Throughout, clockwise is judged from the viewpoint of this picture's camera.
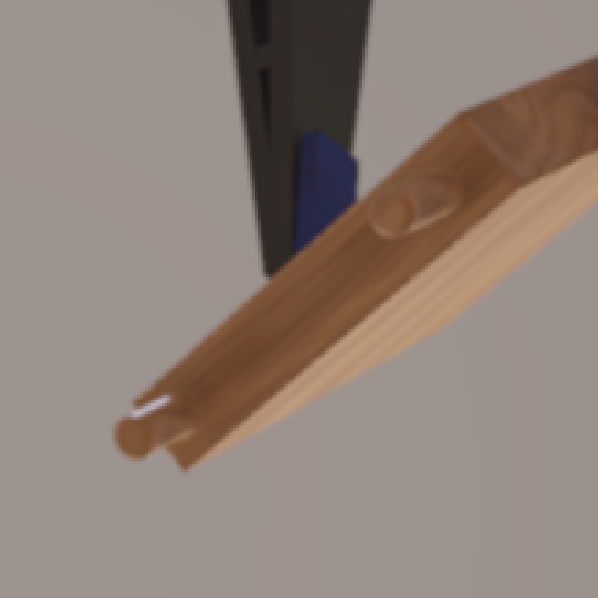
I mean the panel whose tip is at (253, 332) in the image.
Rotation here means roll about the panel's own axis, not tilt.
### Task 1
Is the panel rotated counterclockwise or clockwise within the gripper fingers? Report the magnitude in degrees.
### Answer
counterclockwise, 26°
